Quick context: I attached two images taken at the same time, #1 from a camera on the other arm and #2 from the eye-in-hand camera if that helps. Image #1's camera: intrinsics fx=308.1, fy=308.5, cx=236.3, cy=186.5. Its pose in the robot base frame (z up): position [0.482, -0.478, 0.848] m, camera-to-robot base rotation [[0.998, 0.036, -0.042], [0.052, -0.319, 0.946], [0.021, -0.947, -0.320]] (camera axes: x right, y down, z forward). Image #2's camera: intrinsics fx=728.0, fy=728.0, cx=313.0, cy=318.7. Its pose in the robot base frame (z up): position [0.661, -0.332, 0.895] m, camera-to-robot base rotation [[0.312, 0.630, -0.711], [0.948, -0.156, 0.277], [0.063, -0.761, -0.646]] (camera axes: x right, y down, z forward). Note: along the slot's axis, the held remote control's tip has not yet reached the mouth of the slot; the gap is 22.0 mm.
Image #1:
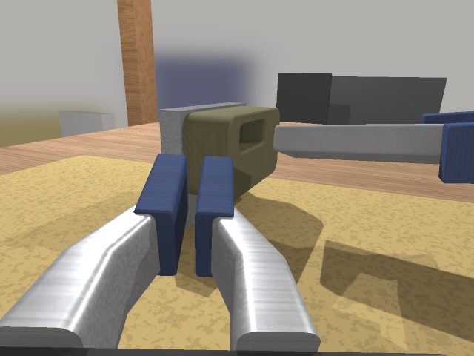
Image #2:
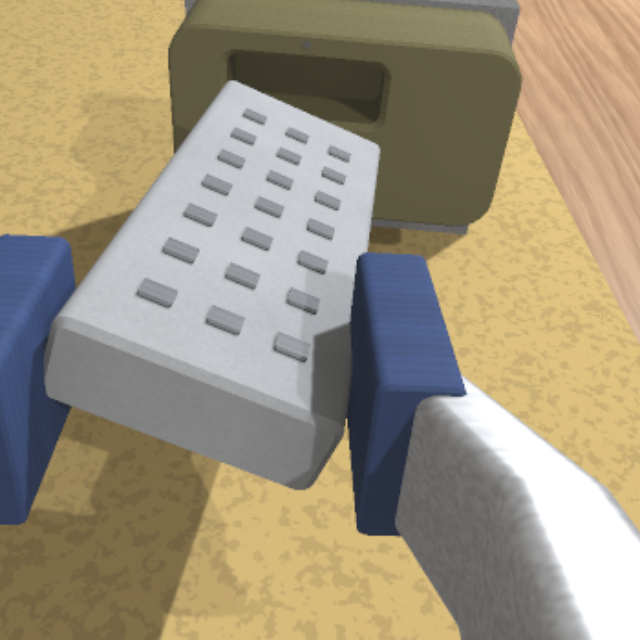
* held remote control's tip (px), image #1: (284, 142)
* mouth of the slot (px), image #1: (253, 135)
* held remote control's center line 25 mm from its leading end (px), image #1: (324, 143)
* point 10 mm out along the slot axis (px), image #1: (267, 136)
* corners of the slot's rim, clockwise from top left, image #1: (240, 126), (265, 120), (264, 142), (240, 153)
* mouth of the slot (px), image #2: (303, 91)
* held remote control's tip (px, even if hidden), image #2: (295, 138)
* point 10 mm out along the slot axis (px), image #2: (300, 107)
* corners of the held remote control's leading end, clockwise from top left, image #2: (231, 82), (377, 147), (356, 190), (215, 129)
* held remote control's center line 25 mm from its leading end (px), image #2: (279, 179)
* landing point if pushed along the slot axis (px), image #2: (303, 101)
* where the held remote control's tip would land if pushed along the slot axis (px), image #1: (253, 139)
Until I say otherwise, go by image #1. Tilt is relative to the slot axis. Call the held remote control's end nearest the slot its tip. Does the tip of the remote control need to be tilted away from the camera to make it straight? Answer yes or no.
no
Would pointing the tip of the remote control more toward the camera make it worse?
No
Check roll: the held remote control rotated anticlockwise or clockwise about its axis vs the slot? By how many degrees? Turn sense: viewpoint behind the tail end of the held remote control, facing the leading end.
18 degrees clockwise
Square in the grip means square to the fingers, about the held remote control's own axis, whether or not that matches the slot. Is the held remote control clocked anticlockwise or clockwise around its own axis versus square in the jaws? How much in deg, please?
18 degrees clockwise
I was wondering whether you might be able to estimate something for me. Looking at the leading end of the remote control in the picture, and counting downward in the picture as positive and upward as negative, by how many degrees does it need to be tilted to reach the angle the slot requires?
-4°
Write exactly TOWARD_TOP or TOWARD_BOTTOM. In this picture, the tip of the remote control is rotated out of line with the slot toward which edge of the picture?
TOWARD_BOTTOM
